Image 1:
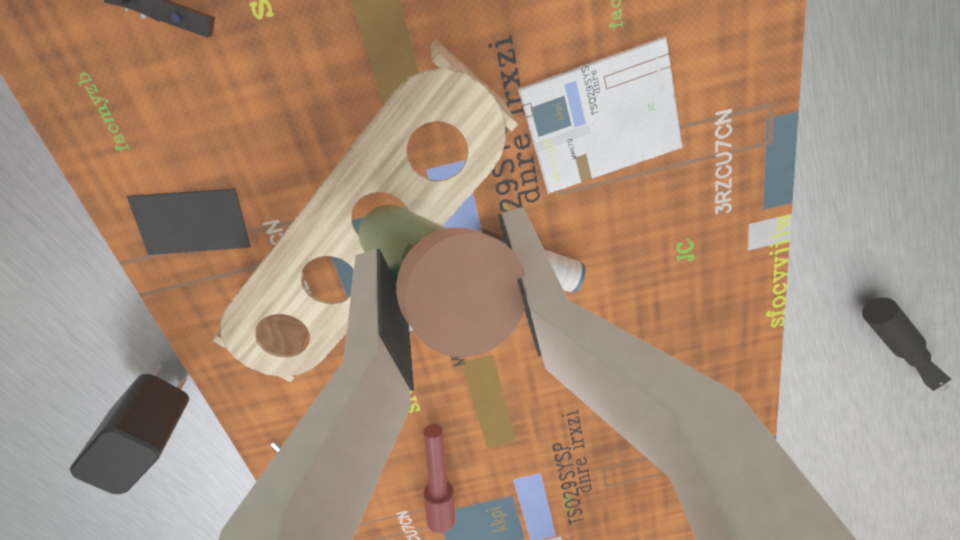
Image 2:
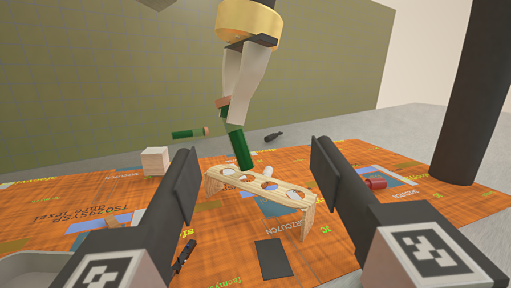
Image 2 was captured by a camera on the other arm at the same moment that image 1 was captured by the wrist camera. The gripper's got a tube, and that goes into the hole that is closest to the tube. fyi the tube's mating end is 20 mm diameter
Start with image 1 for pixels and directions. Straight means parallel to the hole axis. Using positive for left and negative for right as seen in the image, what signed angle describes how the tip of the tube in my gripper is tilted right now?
10°
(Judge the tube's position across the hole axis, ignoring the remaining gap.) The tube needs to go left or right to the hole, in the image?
Left
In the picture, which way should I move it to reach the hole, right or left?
left
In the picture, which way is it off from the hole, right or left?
right
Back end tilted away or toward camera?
toward
